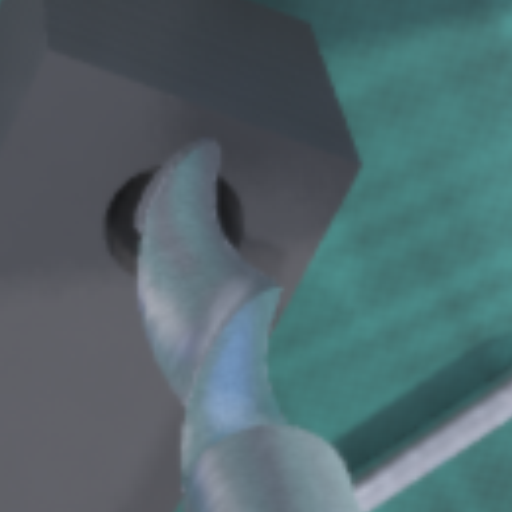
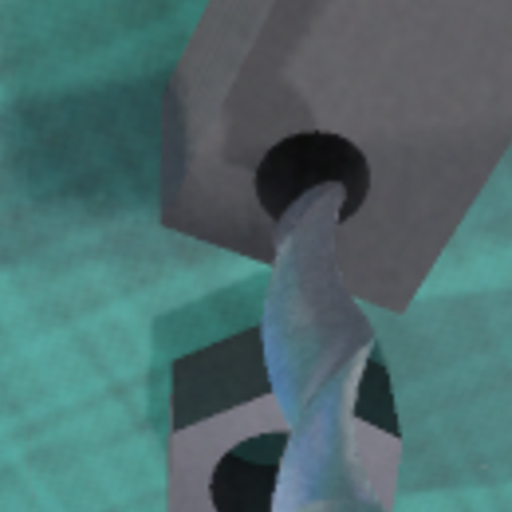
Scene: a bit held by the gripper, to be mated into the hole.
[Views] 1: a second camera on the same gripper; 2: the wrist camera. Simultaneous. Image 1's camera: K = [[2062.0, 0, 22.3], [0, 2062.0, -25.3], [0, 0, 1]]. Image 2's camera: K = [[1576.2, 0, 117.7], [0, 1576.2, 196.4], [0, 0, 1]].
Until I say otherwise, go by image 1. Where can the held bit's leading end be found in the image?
(178, 188)
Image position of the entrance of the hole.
(174, 225)
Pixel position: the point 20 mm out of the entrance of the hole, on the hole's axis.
(195, 344)
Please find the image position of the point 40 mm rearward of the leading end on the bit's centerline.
(243, 416)
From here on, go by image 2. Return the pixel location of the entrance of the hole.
(312, 181)
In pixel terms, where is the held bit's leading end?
(308, 216)
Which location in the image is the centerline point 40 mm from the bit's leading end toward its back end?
(329, 460)
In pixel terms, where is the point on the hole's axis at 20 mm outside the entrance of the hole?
(328, 278)
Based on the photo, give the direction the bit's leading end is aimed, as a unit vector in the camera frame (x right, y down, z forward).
[0.05, -0.57, 0.82]
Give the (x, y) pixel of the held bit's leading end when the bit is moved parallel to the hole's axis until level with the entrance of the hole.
(308, 213)
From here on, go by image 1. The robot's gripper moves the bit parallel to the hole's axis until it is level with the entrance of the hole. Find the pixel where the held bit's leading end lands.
(177, 185)
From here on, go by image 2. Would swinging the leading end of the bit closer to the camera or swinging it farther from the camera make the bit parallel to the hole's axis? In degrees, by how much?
farther, 3.6°
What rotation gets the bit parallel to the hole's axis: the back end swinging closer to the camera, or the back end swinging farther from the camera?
closer
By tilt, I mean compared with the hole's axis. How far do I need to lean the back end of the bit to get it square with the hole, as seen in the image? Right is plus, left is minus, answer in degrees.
2.2°
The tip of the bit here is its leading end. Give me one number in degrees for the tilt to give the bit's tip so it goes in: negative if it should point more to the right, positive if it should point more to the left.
+2.2°
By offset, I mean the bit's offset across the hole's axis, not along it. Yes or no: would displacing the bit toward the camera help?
Yes
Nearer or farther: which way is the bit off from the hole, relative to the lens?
Farther
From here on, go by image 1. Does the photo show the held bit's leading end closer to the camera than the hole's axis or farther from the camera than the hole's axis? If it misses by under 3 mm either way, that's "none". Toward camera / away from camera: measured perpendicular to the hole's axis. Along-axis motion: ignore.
closer
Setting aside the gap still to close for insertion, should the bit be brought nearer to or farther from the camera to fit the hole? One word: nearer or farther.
farther
